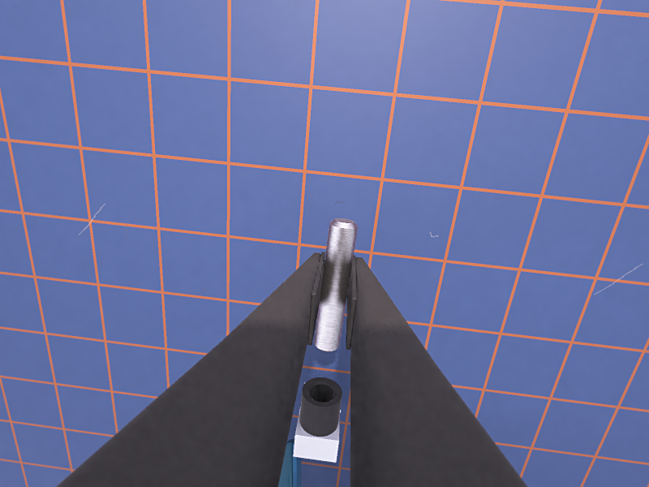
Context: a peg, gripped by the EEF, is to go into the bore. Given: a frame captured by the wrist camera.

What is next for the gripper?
Shift the peg 4.4 mm away from the camera. Then slide it straight in.
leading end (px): [326, 346]
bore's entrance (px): [322, 391]
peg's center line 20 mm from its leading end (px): [333, 297]
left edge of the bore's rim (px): [310, 389]
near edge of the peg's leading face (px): [325, 351]
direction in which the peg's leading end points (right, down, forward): [-0.12, 0.95, 0.28]
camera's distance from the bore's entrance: 14.8 cm
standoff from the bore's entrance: 23.9 mm
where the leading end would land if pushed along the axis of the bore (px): [320, 399]
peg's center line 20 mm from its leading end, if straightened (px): [331, 297]
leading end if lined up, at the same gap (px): [328, 339]
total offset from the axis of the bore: 4.4 mm
